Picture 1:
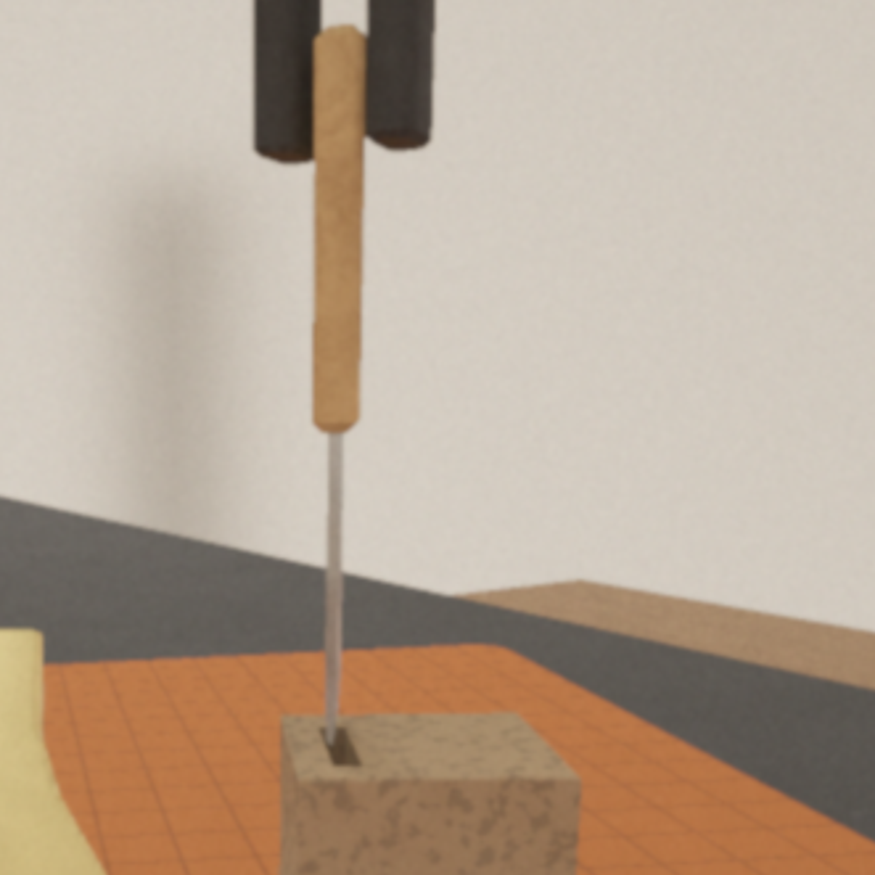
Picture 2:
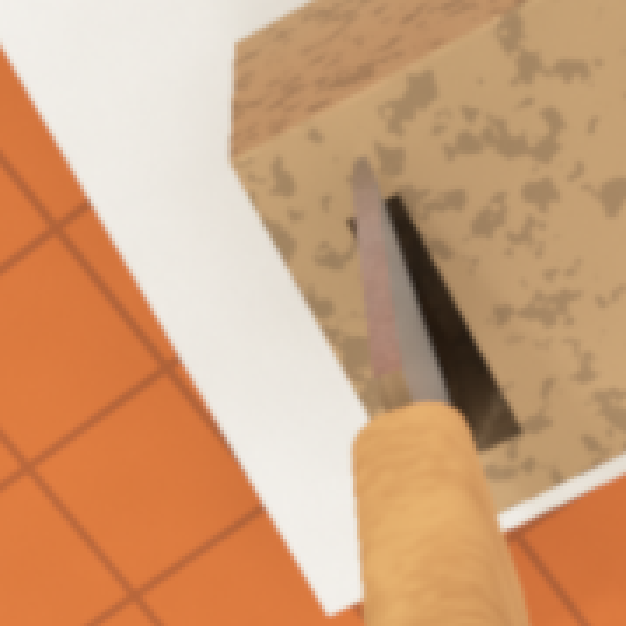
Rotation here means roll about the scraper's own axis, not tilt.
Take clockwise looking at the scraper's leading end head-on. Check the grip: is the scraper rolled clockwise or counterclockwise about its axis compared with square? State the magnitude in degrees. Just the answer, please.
Clockwise, 16 deg
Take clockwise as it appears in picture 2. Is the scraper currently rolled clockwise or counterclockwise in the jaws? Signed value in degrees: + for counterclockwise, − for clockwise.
16
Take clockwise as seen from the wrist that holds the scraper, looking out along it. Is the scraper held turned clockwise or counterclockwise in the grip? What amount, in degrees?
Counterclockwise, 16 deg
